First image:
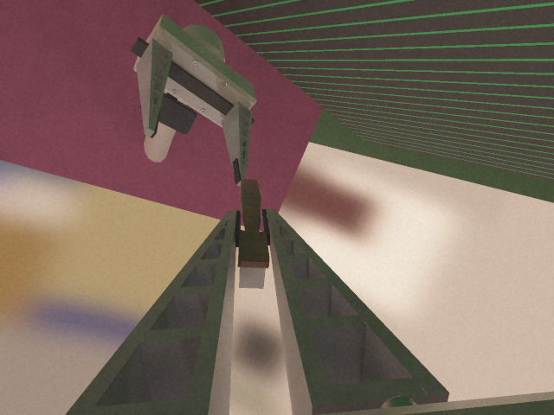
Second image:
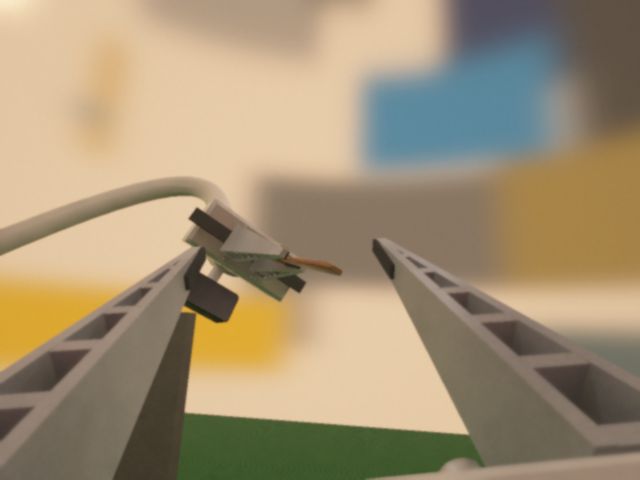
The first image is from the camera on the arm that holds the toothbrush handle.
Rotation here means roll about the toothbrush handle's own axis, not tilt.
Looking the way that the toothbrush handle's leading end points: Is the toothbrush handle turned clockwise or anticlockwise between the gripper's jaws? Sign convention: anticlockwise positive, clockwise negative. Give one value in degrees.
-7

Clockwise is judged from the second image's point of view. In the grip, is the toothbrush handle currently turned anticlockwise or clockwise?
anticlockwise

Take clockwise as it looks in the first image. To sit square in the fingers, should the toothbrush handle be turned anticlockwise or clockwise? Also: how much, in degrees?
7° anticlockwise
